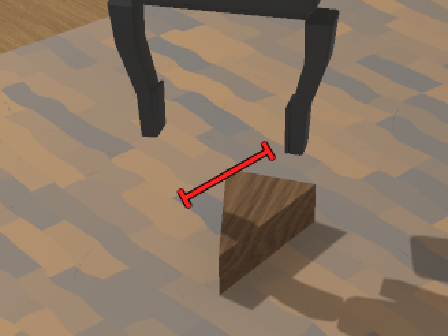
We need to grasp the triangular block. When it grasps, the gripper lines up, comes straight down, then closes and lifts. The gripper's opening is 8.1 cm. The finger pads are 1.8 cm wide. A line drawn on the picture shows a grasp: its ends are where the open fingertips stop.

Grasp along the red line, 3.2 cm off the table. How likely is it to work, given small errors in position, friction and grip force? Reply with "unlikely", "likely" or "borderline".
unlikely
